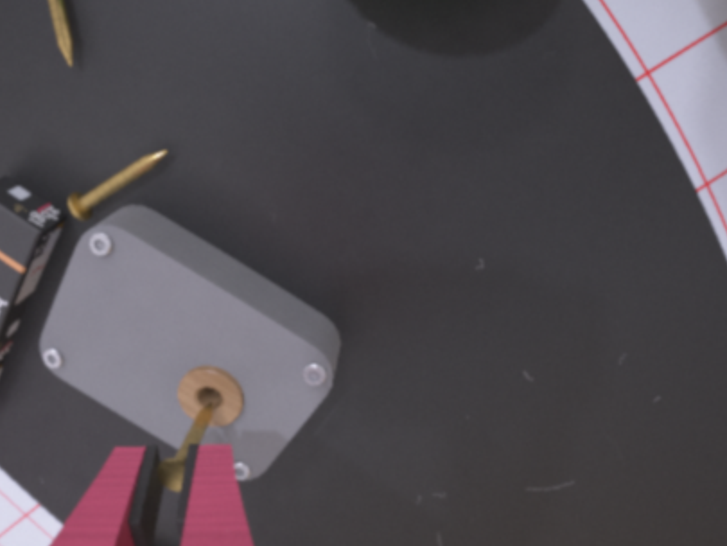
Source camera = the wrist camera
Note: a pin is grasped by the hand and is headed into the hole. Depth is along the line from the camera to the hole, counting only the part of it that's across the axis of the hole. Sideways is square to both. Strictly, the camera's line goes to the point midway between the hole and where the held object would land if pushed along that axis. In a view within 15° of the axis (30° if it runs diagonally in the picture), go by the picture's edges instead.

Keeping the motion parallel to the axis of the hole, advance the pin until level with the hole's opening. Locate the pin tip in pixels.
(211, 402)
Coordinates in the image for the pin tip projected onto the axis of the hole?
(208, 400)
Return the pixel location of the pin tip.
(211, 402)
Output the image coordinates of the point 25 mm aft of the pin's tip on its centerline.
(179, 467)
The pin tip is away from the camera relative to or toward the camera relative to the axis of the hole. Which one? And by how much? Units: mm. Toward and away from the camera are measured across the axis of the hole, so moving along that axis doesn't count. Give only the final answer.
away, 0.4 mm
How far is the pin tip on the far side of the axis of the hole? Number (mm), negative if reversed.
0.4
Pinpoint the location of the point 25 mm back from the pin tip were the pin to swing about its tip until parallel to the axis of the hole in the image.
(179, 466)
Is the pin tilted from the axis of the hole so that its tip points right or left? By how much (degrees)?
left, 0.1 degrees
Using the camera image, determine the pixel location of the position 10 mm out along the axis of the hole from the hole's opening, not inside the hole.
(197, 423)
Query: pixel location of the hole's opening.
(209, 399)
